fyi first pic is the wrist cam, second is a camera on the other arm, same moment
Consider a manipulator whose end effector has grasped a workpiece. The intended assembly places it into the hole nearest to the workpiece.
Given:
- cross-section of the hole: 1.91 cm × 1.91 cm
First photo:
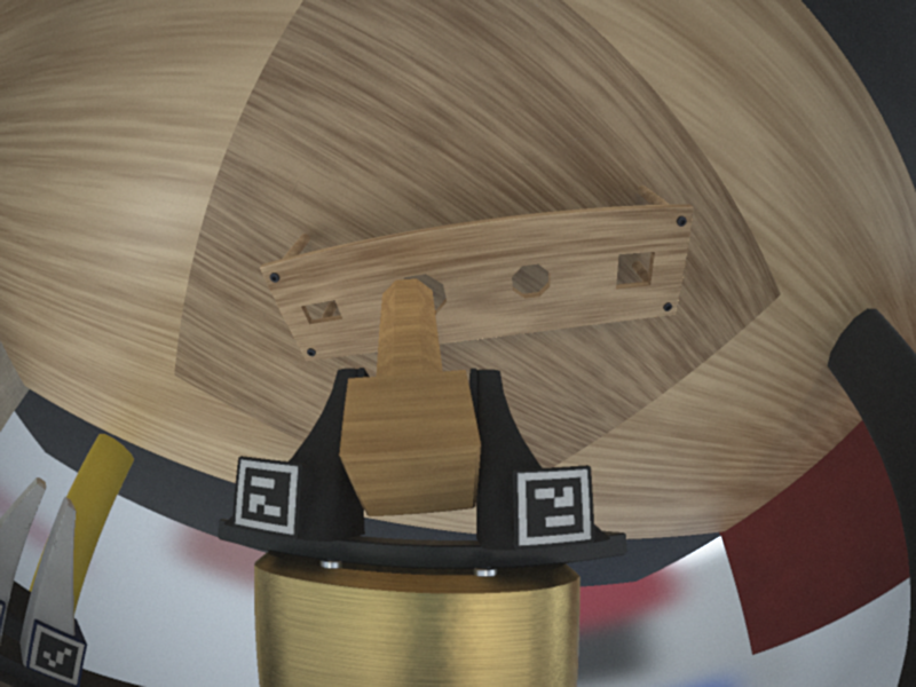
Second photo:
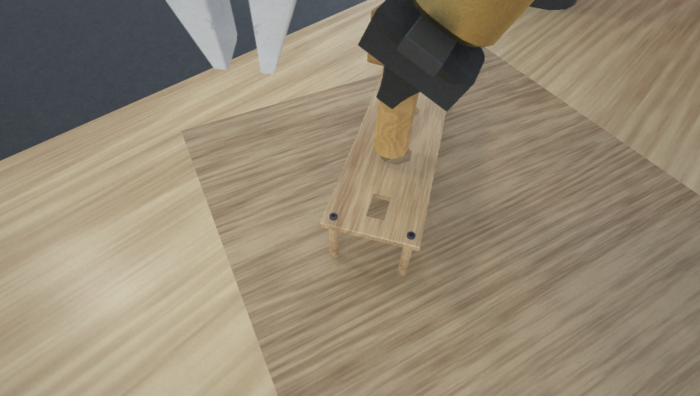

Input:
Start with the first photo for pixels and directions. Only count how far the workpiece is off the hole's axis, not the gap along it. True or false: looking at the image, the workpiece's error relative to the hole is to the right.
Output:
False
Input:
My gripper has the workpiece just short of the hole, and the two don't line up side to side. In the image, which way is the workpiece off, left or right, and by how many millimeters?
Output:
Left, 4 mm
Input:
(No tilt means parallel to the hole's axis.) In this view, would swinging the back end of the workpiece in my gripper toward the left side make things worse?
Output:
No
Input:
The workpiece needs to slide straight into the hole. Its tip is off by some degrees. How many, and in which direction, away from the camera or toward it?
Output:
2 degrees, away from the camera.
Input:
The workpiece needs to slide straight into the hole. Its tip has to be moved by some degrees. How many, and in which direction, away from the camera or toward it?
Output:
2 degrees, toward the camera.
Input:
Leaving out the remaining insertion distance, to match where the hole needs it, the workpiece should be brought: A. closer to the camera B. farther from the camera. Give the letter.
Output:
B
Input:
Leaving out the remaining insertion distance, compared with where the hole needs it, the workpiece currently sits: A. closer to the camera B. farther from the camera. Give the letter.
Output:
A
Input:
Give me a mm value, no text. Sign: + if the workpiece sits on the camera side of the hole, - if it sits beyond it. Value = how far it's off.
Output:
1
